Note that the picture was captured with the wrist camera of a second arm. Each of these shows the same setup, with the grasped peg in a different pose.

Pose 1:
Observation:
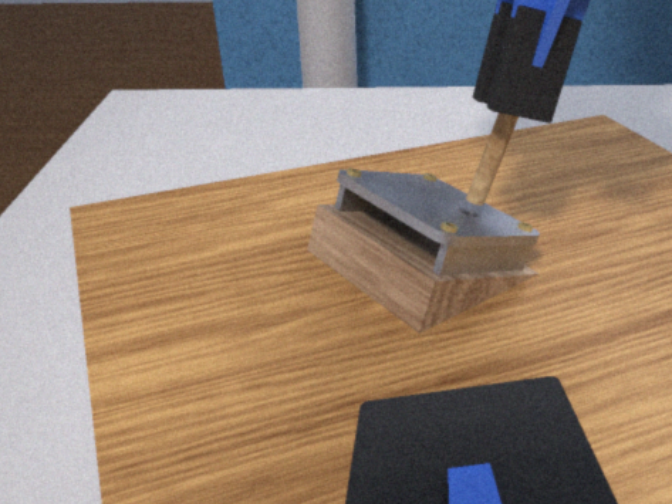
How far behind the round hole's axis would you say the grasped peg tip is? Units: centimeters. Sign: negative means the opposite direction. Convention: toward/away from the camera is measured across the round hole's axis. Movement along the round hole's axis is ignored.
+0.14
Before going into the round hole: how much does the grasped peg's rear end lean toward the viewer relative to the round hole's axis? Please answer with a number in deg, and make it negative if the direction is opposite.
+9.1
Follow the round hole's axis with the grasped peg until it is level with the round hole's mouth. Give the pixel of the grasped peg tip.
(471, 212)
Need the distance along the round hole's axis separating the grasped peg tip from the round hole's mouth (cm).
0.40 cm

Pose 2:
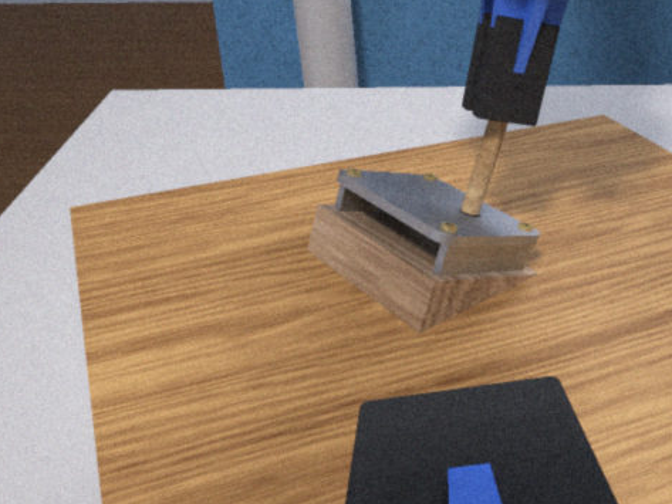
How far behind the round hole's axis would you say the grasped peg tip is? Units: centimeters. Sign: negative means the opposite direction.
0.00
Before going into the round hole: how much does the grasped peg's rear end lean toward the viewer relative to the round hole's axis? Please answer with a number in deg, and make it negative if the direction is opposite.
+0.4
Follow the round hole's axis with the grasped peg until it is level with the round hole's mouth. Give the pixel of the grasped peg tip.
(469, 212)
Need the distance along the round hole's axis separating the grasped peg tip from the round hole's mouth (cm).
0.03 cm

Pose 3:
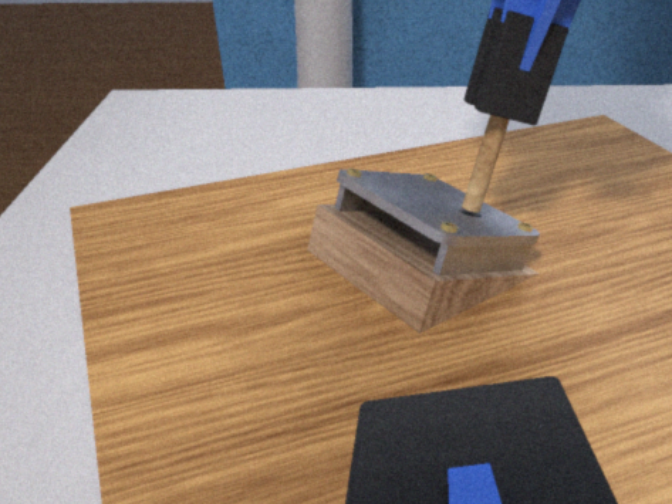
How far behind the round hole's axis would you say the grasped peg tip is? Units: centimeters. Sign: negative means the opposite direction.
0.00
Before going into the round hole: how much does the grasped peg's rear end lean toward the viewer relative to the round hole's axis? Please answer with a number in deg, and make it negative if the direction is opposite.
0.0
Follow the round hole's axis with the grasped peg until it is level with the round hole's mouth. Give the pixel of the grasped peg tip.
(469, 212)
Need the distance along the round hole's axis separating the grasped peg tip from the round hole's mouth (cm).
0.13 cm

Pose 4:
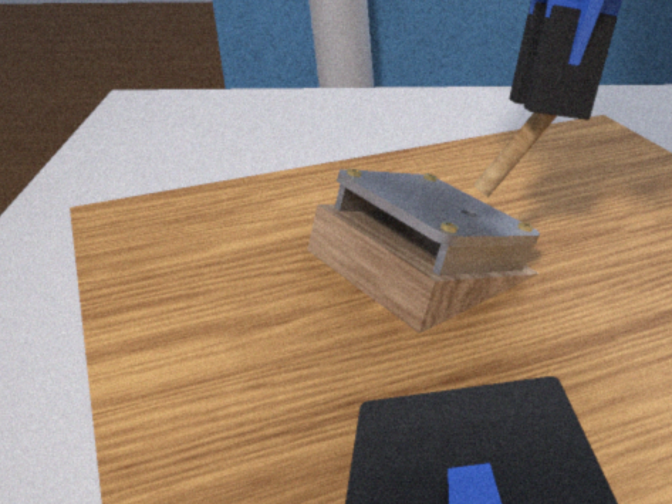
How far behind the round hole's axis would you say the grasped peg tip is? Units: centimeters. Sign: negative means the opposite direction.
-0.40
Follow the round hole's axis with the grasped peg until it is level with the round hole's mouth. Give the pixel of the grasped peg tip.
(473, 216)
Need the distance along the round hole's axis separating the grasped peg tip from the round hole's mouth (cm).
0.88 cm

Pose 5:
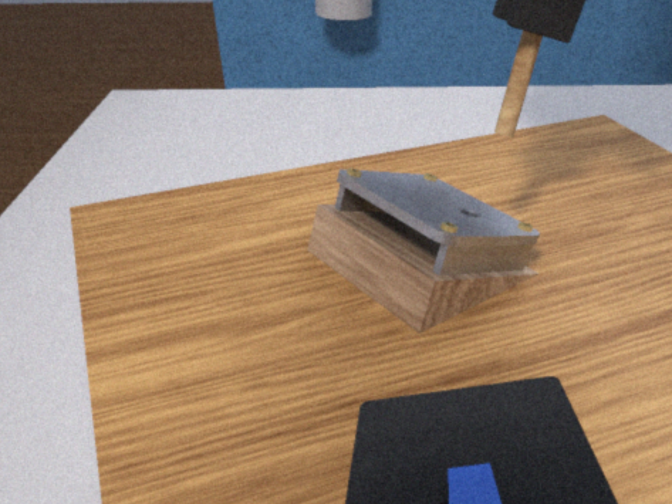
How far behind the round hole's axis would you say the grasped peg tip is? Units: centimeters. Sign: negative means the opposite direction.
+0.11
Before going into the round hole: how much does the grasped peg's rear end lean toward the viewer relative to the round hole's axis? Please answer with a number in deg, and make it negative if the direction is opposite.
-4.8
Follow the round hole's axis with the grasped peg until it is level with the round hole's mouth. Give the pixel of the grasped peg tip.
(478, 214)
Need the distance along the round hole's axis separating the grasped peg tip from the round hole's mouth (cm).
2.66 cm

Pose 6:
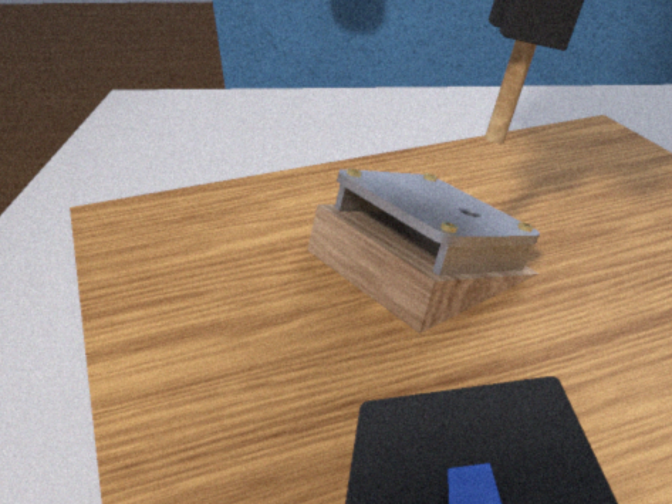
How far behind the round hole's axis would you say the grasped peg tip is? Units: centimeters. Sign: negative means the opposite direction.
-0.28
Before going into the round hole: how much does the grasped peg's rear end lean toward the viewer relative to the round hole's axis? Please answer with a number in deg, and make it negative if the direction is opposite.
+8.8
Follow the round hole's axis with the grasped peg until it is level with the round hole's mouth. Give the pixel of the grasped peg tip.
(470, 215)
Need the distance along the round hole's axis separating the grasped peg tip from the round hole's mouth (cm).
2.49 cm

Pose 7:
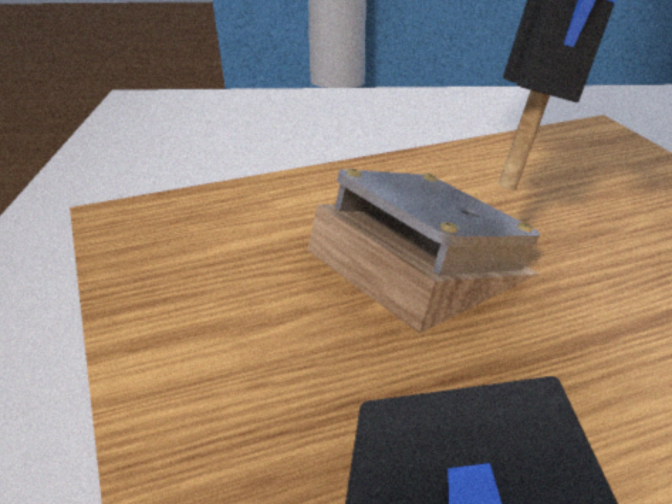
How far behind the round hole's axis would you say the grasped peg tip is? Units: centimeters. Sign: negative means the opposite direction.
+0.38
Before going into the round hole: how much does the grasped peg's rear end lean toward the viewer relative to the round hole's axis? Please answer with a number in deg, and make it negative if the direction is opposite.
+1.7
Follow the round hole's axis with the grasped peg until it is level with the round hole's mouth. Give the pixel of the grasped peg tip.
(496, 218)
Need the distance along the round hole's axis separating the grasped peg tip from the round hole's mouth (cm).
1.09 cm

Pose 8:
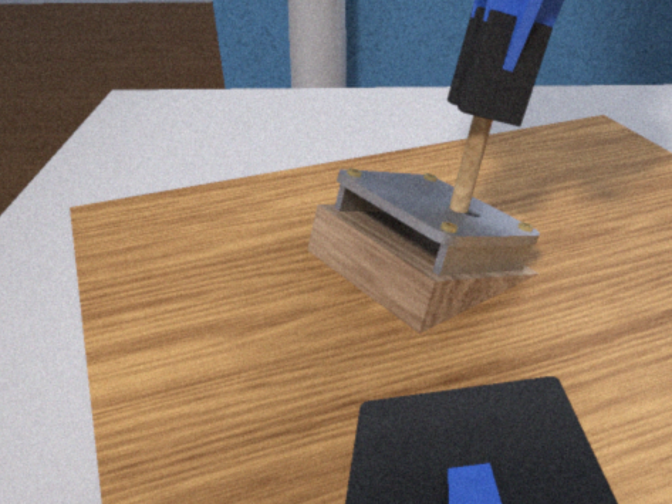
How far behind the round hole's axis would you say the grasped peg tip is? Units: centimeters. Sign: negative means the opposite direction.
-0.15
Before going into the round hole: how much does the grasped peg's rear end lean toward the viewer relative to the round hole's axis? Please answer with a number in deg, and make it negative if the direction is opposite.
+4.1
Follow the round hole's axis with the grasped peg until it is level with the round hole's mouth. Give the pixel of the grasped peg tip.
(458, 210)
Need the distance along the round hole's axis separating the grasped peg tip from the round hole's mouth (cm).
0.04 cm
